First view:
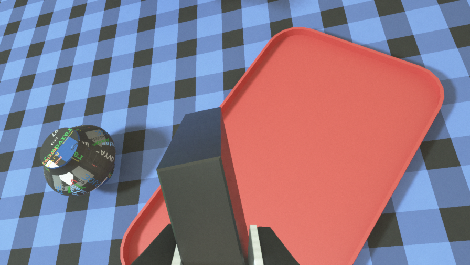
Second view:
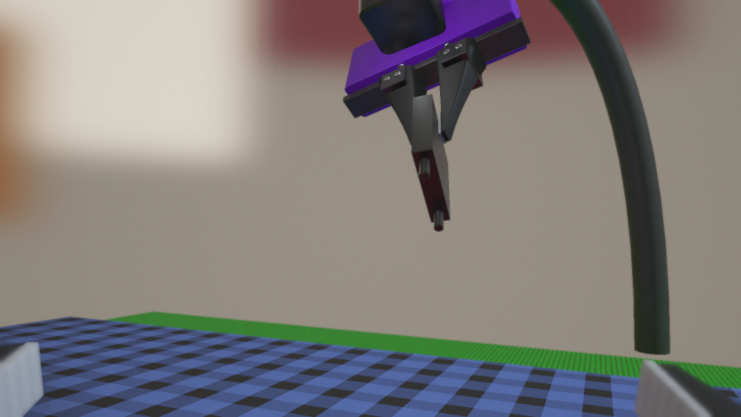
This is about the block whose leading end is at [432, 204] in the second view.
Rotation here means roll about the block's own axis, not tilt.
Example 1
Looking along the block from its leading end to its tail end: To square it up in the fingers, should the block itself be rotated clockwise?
no
